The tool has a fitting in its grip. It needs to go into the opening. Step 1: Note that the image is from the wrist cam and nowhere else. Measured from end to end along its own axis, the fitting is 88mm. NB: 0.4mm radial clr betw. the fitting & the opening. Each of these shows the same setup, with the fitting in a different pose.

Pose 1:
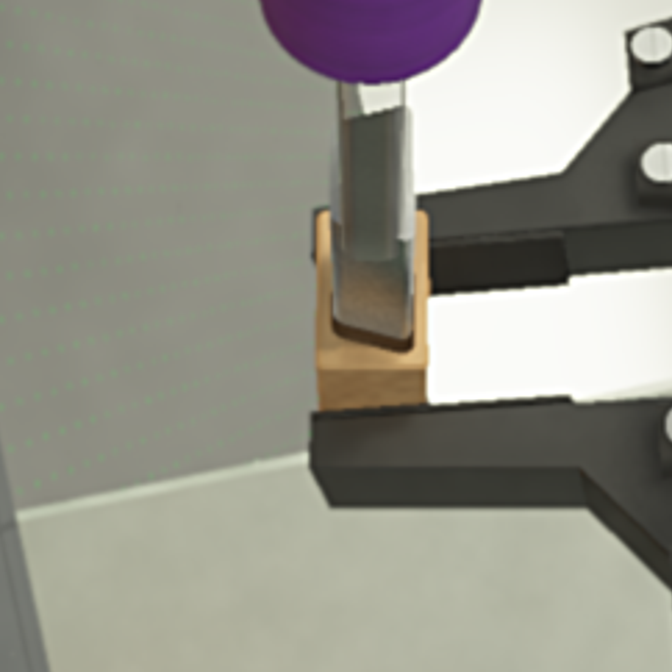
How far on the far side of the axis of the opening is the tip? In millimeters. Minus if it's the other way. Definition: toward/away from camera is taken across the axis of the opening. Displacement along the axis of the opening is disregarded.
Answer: 0.0
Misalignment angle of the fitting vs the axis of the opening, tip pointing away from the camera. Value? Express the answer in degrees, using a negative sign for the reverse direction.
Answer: 0
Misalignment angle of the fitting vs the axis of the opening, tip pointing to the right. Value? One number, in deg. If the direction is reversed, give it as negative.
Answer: 0
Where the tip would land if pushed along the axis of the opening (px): (372, 286)
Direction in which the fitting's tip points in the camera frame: [0.00, 0.50, 0.86]

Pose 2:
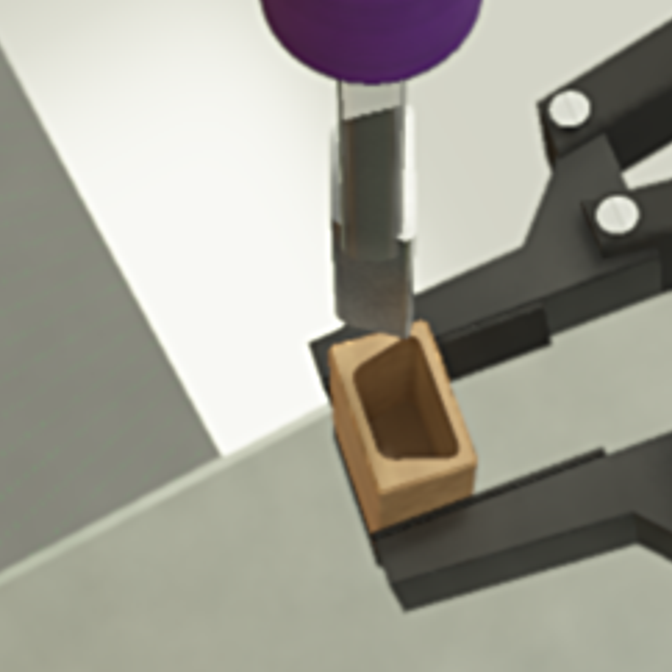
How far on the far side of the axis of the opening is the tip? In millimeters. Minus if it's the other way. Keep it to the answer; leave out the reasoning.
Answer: 5.4
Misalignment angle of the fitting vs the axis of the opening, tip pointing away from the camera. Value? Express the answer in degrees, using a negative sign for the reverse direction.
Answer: 0
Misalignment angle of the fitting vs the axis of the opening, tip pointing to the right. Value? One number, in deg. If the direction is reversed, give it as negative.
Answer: 0
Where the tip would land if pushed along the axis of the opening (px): (372, 357)
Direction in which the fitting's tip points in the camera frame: [0.00, 0.50, 0.86]

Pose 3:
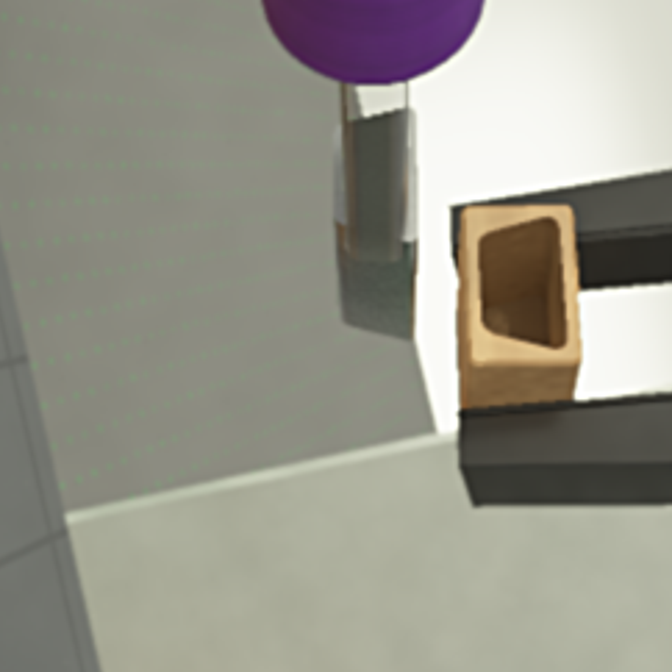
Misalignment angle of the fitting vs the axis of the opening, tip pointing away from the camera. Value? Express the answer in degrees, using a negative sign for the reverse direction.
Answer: 0
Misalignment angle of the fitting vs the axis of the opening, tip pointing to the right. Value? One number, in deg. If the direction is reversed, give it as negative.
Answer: 0
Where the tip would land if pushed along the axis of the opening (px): (377, 280)
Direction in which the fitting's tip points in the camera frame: [0.01, 0.51, 0.86]
